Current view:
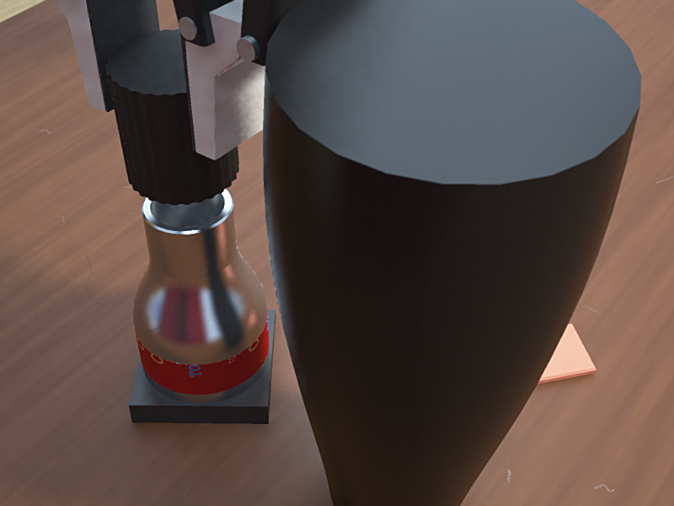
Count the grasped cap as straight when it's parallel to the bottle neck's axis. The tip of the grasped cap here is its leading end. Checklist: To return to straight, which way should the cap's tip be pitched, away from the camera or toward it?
The tip should be pitched 4° toward the camera.
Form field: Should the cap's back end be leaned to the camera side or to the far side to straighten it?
The back end should be leaned 4° to the far side.
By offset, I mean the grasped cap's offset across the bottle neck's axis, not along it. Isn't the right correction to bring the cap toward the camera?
Yes
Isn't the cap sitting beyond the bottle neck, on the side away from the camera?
Yes
